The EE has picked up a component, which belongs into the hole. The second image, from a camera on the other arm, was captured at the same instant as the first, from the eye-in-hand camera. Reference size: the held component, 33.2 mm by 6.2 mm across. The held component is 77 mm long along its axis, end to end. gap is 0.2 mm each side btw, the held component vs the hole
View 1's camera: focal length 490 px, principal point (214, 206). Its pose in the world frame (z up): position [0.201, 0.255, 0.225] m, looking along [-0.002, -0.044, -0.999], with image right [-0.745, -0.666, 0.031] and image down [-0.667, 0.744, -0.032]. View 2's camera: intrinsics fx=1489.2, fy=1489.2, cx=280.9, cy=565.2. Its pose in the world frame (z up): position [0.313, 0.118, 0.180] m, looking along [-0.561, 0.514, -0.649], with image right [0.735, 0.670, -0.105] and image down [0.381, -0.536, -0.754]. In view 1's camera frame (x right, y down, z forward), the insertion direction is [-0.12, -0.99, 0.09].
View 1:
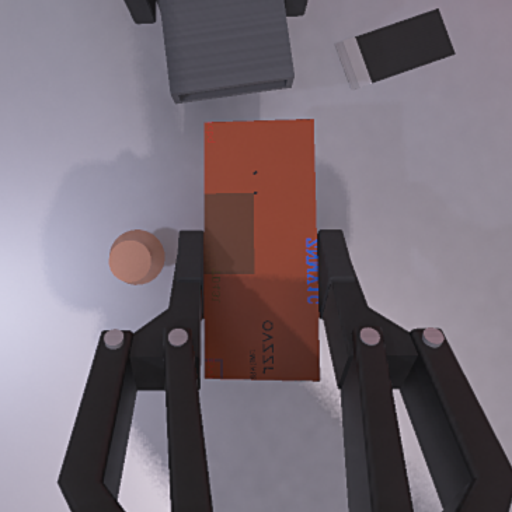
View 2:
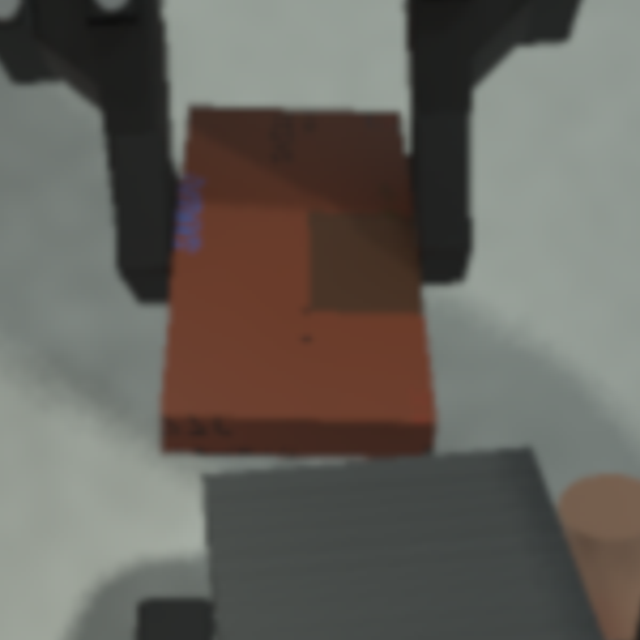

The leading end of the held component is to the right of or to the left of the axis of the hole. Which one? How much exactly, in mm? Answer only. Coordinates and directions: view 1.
right, 6.6 mm
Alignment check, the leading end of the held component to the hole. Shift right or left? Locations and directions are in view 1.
left
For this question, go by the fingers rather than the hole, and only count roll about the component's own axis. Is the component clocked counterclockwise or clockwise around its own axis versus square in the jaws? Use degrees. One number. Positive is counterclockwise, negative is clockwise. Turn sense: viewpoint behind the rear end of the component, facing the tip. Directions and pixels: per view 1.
6
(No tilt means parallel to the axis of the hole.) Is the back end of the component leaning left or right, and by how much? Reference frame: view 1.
Left, 7°
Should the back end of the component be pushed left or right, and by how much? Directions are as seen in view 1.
Right, 7°
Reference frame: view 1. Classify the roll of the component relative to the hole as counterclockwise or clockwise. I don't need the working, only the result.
counterclockwise
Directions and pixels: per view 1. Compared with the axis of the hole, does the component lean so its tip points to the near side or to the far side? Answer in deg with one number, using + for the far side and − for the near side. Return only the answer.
1
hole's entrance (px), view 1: (232, 90)
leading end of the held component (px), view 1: (258, 123)
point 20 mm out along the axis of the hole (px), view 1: (240, 153)
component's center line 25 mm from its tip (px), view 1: (259, 203)
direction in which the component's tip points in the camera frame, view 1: [0.00, -0.99, 0.10]
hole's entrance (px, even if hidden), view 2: (366, 495)
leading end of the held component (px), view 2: (297, 439)
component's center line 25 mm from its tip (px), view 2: (296, 318)
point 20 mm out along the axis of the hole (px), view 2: (341, 391)
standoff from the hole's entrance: 11.3 mm
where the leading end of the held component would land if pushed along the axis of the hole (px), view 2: (310, 500)
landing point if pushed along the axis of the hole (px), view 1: (253, 87)
